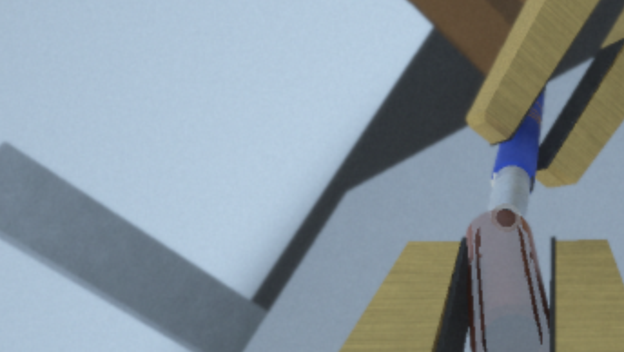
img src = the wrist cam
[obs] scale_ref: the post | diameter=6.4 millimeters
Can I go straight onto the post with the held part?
Not yet. Tilt the held part's tail end 8° to the left, pivoting on its leading end. Shift the held part 3.5 mm further from the camera. Then push it straight on.
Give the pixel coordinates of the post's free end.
(506, 217)
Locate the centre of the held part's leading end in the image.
(499, 239)
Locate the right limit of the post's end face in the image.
(521, 220)
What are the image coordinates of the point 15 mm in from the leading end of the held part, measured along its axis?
(505, 290)
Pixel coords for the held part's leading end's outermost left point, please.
(465, 235)
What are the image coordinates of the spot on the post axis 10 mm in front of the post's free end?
(501, 244)
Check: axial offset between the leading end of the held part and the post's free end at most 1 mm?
no
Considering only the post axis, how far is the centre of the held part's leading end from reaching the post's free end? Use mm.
15.7 mm
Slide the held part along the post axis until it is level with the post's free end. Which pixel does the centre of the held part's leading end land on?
(507, 197)
